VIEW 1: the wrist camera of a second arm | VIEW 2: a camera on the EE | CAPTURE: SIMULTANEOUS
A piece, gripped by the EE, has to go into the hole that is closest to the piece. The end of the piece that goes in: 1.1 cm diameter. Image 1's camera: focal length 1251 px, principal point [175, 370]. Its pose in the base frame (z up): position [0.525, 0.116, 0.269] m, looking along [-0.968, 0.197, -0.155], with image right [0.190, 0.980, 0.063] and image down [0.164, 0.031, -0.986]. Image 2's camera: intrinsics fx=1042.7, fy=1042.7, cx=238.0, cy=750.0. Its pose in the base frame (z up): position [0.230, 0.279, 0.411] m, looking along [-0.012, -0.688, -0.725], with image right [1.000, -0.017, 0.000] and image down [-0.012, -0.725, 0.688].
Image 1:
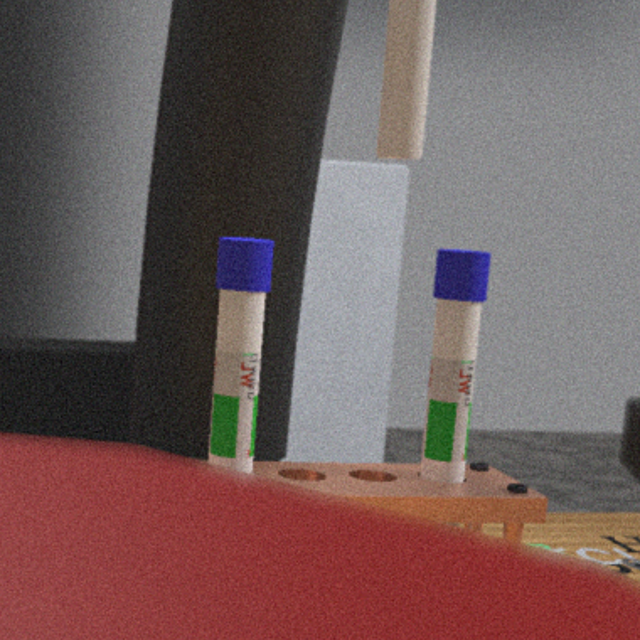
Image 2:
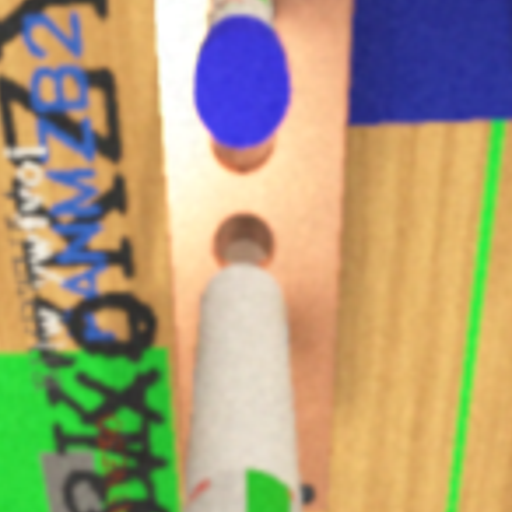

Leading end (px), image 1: [398, 158]
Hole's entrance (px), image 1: [372, 475]
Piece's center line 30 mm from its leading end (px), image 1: [409, 32]
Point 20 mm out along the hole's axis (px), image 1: [379, 399]
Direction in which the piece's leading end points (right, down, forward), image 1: [-0.06, 0.99, 0.15]
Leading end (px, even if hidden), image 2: [241, 306]
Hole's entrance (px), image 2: [242, 137]
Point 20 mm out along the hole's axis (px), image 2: [242, 168]
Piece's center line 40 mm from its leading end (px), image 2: [242, 459]
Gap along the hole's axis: 80.2 mm
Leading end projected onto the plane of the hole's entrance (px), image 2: [240, 140]
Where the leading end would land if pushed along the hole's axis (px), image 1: [370, 475]
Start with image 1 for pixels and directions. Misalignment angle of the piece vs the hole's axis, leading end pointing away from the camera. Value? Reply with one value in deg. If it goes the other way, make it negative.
0
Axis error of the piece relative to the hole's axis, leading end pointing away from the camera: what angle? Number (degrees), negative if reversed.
0
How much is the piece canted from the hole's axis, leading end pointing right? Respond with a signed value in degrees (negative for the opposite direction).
0
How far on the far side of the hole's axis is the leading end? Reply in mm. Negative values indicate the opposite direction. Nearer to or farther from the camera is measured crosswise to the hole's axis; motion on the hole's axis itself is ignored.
0.0
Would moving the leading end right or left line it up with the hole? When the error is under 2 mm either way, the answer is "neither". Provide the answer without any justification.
neither
